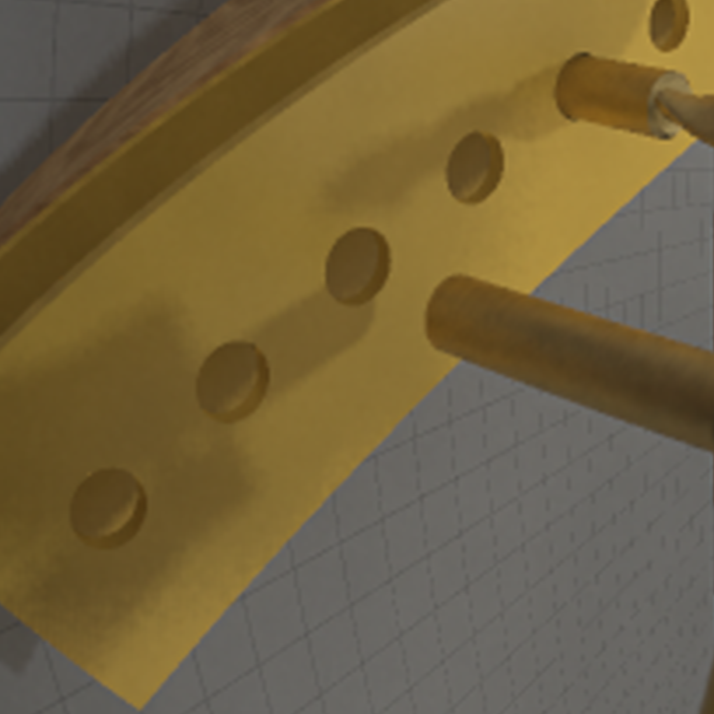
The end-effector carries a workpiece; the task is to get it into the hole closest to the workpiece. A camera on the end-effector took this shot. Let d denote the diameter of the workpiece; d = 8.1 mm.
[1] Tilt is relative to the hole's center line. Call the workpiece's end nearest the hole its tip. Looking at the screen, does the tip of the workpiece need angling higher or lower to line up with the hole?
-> Higher
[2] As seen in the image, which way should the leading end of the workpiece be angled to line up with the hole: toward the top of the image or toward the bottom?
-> top
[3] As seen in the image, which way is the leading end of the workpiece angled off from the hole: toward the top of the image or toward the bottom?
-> bottom
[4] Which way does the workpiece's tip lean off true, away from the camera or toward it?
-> Toward
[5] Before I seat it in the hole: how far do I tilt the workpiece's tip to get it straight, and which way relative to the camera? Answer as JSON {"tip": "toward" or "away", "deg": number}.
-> {"tip": "away", "deg": 3.9}
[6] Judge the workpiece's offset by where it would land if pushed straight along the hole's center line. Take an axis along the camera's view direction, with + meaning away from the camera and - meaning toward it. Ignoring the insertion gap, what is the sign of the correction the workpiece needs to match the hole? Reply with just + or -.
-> -
